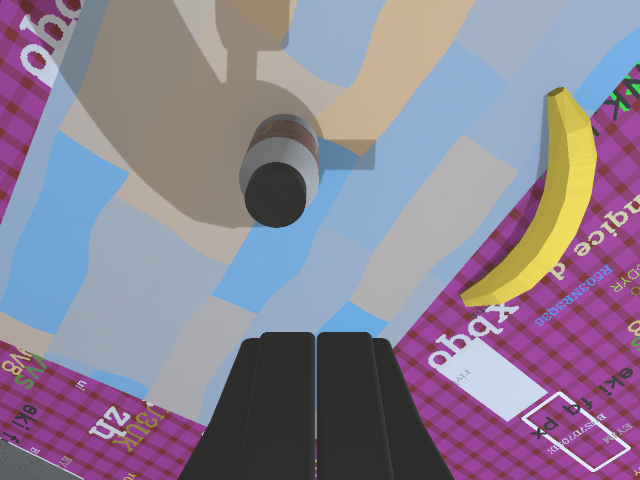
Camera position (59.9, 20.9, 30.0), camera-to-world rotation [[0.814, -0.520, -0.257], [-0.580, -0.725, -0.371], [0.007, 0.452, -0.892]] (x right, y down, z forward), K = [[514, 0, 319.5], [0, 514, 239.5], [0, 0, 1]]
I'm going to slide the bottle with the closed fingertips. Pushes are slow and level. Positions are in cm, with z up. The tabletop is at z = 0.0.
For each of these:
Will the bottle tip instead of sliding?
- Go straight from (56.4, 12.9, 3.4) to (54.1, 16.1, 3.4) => No
